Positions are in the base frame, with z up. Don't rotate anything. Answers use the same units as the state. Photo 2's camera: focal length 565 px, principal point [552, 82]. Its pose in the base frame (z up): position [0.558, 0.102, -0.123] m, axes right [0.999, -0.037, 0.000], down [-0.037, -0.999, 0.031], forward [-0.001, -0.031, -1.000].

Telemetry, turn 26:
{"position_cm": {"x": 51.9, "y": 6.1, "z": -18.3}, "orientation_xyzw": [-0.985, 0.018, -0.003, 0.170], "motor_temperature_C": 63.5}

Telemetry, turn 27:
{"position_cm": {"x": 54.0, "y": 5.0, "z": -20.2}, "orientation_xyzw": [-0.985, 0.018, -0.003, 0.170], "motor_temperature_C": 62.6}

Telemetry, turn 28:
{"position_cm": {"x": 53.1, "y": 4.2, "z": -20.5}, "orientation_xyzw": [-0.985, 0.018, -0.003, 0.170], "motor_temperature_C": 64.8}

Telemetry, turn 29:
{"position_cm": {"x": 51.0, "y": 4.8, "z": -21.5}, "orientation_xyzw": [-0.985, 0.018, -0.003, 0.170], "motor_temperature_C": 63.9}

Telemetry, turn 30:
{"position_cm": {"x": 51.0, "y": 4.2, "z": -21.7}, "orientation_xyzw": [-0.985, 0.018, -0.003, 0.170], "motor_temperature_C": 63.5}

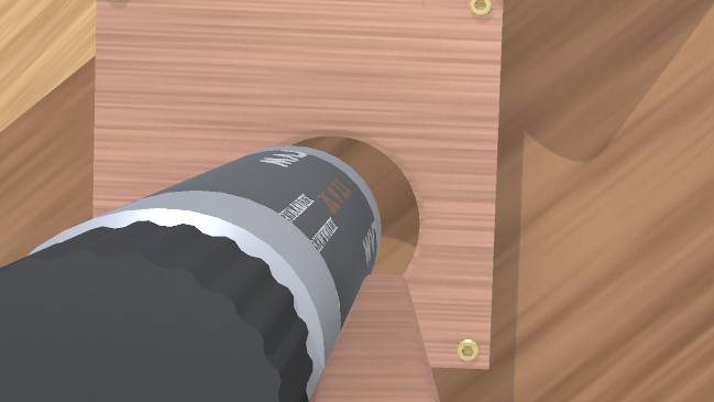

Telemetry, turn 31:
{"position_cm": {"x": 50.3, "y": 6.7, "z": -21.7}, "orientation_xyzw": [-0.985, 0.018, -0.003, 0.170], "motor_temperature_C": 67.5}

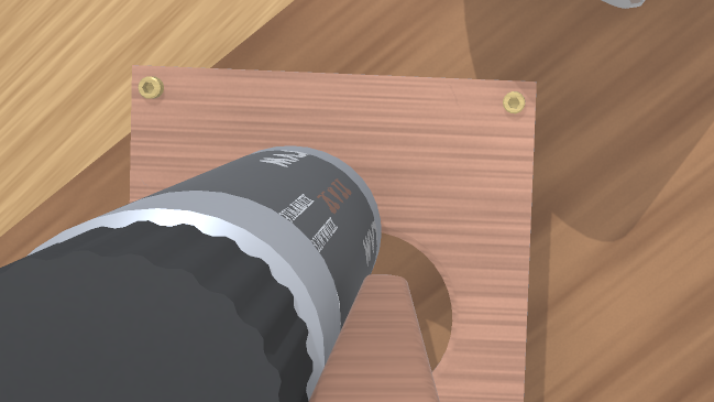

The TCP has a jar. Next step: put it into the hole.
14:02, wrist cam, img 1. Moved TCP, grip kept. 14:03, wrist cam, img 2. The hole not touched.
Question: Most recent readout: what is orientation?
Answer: [-0.985, 0.018, -0.003, 0.170]
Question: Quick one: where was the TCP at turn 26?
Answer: {"x": 51.9, "y": 6.1, "z": -18.3}
